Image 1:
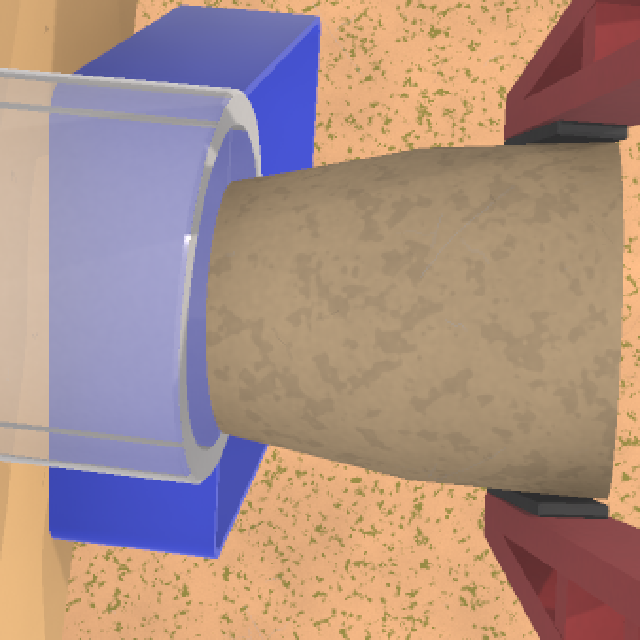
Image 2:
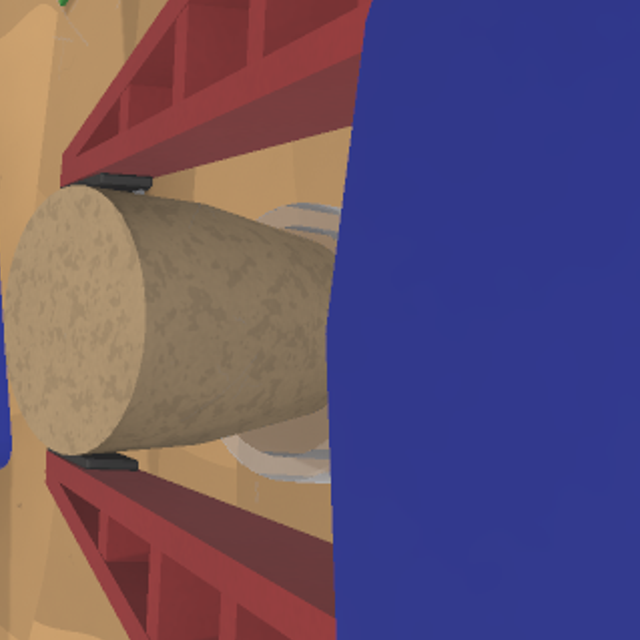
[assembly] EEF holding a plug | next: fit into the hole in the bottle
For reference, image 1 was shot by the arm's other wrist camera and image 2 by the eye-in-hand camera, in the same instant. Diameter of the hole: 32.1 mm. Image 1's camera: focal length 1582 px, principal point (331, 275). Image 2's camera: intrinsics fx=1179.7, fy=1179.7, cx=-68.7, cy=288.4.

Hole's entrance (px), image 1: (224, 287)
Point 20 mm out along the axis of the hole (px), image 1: (429, 308)
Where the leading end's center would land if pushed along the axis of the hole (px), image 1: (216, 305)
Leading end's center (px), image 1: (231, 307)
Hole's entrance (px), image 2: (283, 340)
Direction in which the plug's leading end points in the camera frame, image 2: [0.91, 0.04, 0.42]
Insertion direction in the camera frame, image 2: [0.90, 0.11, 0.41]
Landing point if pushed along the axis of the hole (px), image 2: (302, 327)

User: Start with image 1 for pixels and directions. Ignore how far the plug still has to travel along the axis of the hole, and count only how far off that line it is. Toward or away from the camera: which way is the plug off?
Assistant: Toward the camera

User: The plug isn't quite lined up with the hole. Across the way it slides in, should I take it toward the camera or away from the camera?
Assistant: away
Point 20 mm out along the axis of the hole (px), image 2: (165, 326)

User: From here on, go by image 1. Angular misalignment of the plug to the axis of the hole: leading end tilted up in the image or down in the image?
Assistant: Down

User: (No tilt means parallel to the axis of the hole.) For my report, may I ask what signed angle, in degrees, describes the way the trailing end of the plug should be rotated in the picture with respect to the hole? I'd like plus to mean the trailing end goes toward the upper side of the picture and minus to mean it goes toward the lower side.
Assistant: -4°
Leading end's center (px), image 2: (293, 326)
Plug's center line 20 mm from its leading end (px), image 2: (172, 322)
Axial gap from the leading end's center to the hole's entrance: 1.5 mm
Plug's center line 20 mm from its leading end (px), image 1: (441, 314)

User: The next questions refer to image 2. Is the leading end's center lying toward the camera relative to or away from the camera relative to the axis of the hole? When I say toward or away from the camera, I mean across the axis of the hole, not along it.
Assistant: Toward

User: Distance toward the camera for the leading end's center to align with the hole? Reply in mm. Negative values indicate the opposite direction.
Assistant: -3.3
